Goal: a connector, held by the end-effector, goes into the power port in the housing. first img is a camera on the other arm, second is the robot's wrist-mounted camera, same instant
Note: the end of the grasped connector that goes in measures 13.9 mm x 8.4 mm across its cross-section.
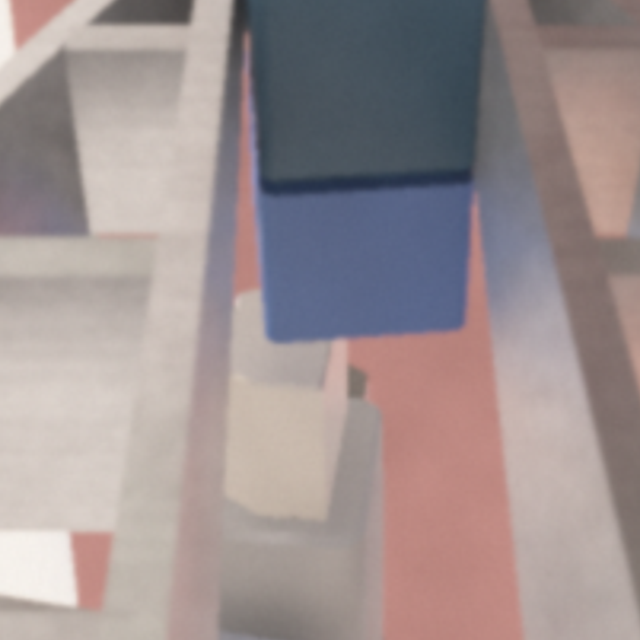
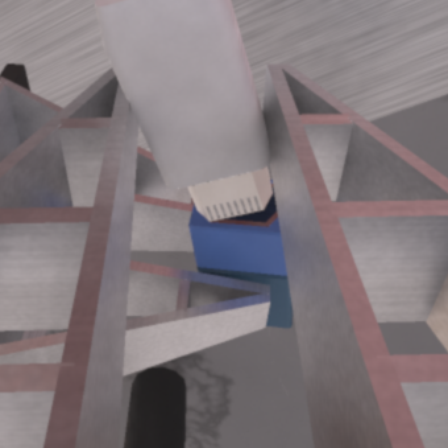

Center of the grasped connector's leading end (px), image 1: [280, 329]
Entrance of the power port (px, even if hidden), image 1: [351, 248]
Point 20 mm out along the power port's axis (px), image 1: [350, 440]
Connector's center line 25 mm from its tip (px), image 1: [290, 590]
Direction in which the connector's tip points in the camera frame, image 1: [-0.03, -0.94, -0.34]
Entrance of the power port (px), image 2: [242, 202]
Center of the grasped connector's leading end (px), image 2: [234, 199]
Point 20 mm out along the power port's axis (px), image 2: [234, 125]
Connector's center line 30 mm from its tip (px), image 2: [185, 63]
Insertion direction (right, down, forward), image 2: [0.12, 0.77, 0.63]
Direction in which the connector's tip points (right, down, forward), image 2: [0.29, 0.76, 0.58]
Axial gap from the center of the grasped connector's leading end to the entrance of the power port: 7.2 mm
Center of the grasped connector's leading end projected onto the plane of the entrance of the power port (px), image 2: [237, 224]
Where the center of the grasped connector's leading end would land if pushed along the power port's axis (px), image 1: [277, 256]
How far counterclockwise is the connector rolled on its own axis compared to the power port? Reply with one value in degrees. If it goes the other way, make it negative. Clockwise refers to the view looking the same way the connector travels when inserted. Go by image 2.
13
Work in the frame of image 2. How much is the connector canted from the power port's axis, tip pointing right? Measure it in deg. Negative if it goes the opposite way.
10
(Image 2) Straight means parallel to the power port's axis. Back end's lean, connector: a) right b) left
b
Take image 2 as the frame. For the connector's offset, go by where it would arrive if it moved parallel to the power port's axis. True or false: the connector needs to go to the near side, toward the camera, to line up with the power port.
False
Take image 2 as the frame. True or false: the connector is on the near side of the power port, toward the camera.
True
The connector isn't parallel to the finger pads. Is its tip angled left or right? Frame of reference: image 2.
Right
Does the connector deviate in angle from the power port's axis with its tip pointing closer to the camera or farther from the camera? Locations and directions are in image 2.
Closer
